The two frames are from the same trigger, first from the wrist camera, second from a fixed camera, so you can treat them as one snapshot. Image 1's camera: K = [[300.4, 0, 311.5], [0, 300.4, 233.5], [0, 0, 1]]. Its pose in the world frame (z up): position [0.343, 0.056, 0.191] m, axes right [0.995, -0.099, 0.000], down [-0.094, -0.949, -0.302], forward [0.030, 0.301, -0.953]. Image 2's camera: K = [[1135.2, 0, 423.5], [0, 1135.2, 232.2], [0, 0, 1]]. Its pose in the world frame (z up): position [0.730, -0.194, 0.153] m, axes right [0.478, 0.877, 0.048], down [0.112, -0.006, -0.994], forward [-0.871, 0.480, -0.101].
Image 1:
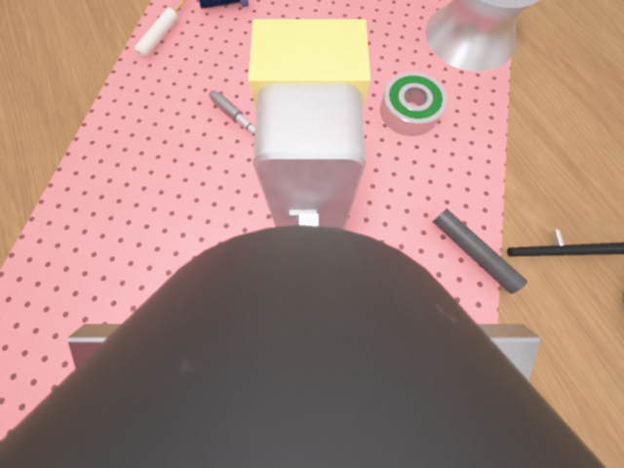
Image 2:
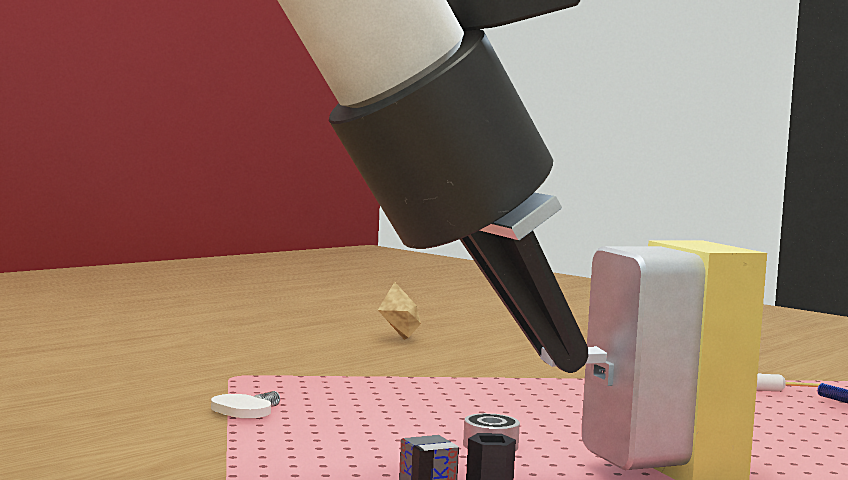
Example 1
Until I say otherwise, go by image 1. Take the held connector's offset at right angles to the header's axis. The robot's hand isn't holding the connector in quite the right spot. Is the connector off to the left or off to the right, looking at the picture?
It's off to the right.
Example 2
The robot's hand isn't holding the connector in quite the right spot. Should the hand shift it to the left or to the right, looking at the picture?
It should shift it to the left.
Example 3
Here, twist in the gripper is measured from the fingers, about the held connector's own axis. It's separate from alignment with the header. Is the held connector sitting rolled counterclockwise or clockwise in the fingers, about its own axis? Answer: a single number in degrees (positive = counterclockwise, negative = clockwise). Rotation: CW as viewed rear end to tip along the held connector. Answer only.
-7
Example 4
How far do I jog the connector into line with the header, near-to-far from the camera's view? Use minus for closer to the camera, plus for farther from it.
+8 mm
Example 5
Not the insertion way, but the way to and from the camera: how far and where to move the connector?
8 mm farther from the camera
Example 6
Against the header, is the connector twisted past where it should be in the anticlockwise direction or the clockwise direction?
clockwise
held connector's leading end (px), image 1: [308, 214]
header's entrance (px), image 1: [303, 218]
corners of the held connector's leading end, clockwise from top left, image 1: [299, 212], [318, 213], [317, 216], [298, 216]
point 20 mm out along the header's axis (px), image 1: [302, 256]
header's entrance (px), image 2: [599, 371]
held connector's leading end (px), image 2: [601, 354]
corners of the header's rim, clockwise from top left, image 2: [594, 363], [605, 368], [605, 380], [593, 375]
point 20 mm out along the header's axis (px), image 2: [559, 373]
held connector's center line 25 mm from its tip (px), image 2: [550, 356]
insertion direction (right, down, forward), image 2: [0.92, 0.00, 0.39]
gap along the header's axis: 1 mm
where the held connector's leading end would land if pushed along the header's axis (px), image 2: [604, 354]
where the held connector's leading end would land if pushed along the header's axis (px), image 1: [308, 212]
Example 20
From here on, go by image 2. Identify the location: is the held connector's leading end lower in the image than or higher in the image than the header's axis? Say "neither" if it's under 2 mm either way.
higher
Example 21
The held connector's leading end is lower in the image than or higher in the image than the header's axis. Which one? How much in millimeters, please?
higher, 7 mm
